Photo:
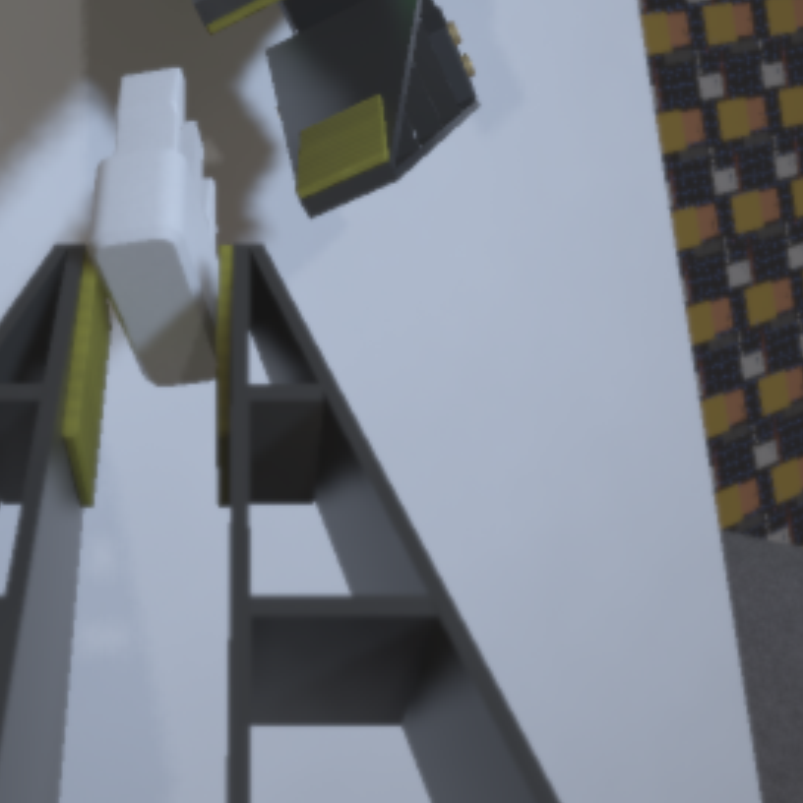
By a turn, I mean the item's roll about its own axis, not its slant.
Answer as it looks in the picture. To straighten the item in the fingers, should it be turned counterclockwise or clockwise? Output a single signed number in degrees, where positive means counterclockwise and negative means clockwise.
-10.9
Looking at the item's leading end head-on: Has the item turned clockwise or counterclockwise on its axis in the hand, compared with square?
clockwise
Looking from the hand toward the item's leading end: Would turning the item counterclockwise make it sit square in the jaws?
no
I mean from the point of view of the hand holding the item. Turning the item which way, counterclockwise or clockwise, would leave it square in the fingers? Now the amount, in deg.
clockwise, 10.9°
